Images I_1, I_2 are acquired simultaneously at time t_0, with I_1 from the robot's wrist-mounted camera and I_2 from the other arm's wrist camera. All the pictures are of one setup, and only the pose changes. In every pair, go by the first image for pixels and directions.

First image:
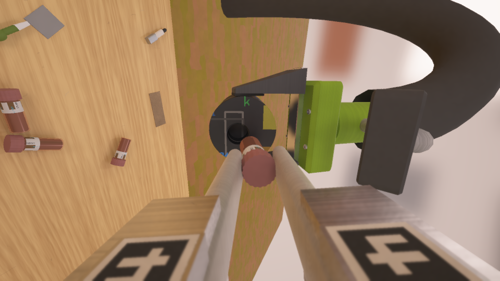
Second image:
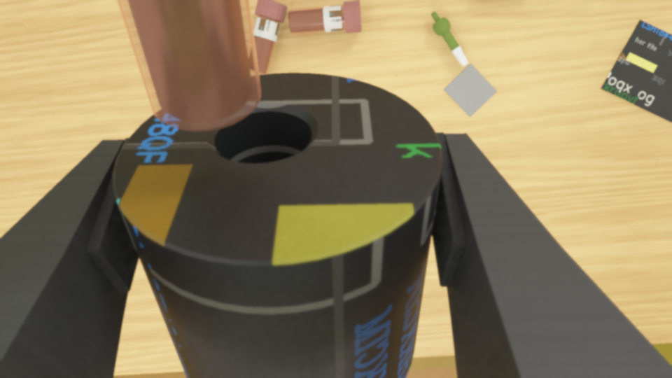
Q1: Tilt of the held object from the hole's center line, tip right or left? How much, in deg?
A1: 5° left
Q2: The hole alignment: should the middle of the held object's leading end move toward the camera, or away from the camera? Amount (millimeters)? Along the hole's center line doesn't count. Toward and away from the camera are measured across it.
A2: 6.9 mm toward
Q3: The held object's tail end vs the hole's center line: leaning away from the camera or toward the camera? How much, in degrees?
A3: 0°
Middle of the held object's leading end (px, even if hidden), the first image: (249, 145)
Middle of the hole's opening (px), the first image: (237, 134)

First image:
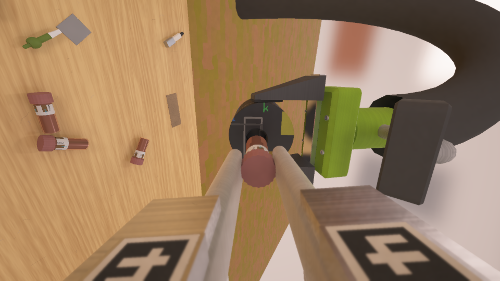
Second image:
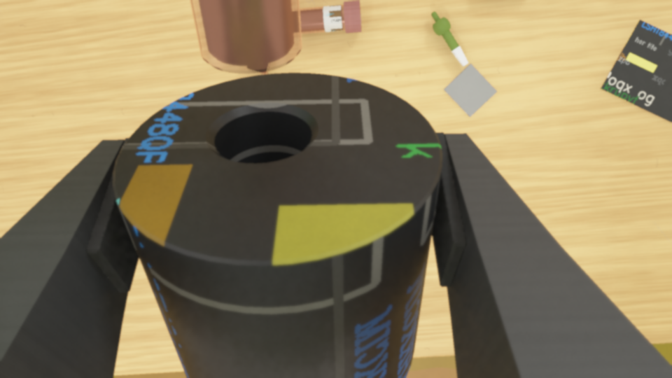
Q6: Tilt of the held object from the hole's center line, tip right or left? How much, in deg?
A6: 0°
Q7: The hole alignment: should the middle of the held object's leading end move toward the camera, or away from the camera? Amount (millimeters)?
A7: 0.0 mm
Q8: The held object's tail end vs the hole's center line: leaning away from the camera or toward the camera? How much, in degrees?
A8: 0°
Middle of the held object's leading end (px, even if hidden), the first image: (256, 145)
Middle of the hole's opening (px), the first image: (256, 139)

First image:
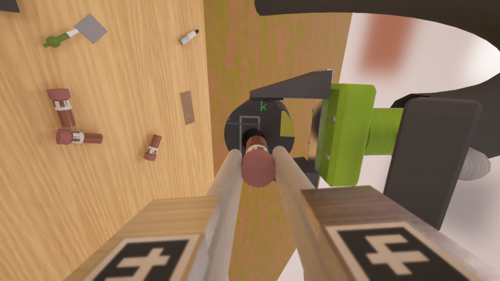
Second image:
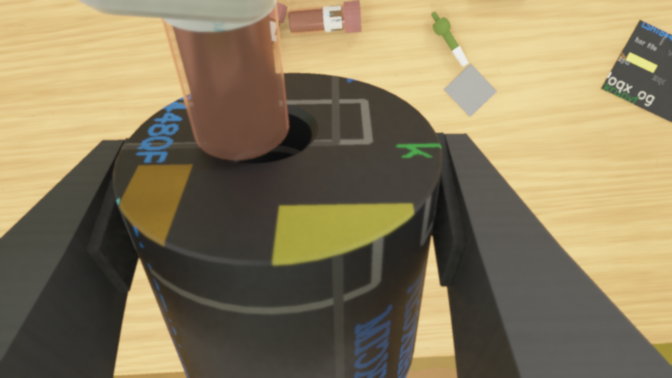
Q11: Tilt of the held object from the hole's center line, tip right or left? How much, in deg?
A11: 6° left
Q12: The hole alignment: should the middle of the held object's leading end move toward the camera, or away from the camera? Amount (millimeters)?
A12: 2.2 mm toward
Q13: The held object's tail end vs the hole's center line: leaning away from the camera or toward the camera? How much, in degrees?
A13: 2° toward
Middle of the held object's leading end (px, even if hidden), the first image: (256, 145)
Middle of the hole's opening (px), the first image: (253, 140)

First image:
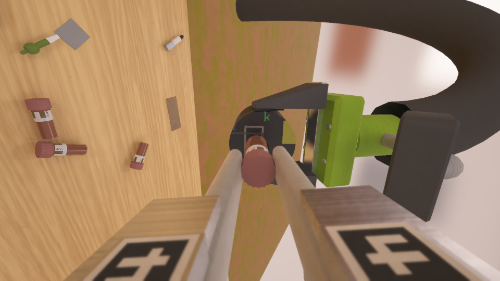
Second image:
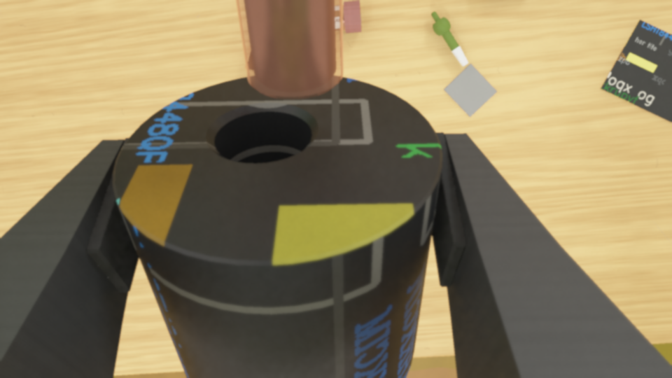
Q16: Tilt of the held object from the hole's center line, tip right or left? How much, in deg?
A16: 0°
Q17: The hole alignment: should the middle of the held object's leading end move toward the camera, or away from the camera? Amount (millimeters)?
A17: 7.4 mm away
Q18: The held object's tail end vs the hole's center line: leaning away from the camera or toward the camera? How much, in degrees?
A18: 0°
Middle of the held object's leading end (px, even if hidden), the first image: (256, 144)
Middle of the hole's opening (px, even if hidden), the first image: (257, 148)
